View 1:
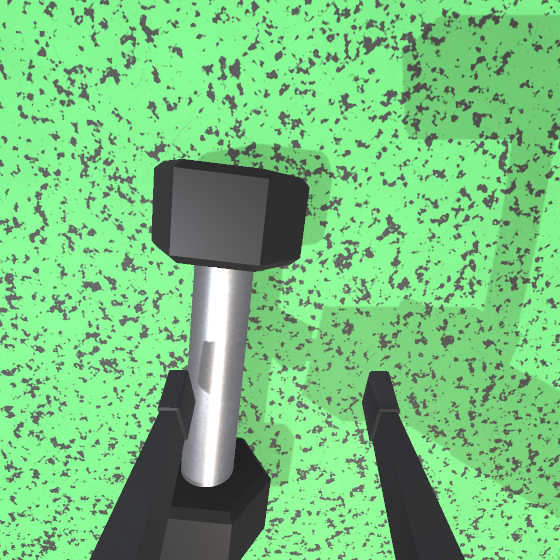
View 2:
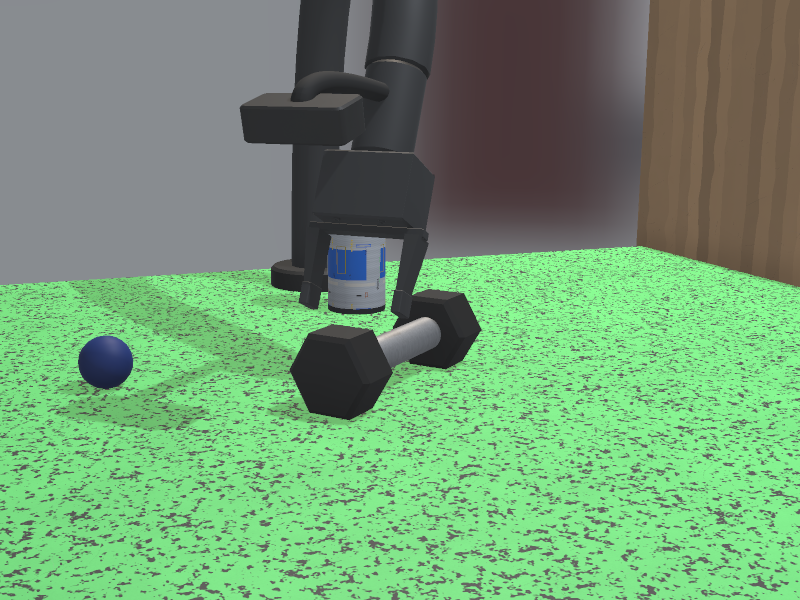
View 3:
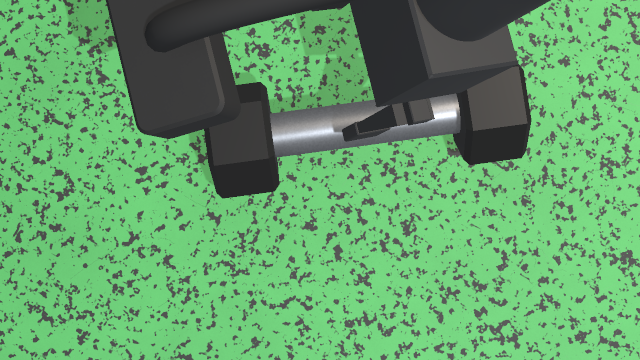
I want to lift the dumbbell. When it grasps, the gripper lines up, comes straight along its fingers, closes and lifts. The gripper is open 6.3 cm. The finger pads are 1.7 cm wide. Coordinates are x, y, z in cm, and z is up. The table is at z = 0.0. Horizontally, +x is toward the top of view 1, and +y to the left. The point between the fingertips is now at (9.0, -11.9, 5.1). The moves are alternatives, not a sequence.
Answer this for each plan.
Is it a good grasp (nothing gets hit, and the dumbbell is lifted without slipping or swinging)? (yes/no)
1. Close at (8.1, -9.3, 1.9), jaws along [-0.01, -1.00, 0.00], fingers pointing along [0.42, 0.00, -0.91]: yes
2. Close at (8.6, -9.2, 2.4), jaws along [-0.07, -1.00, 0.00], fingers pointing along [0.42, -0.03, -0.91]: yes
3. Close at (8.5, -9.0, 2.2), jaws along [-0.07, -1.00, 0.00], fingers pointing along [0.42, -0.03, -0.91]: yes
